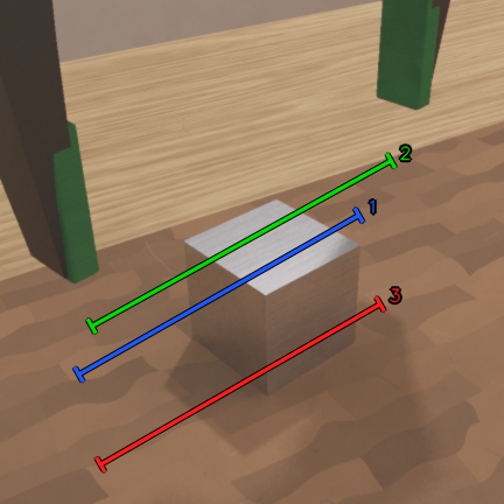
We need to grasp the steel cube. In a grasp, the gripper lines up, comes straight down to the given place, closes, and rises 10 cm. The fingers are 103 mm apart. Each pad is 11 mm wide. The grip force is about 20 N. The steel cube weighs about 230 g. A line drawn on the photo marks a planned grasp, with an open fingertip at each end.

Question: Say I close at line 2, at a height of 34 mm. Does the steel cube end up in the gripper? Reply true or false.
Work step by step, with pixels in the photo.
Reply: Open fingertips: [91, 326] and [390, 160]
Way in: clear.
Between the pads: nothing. They close 3 mm short of it.
Answer: false
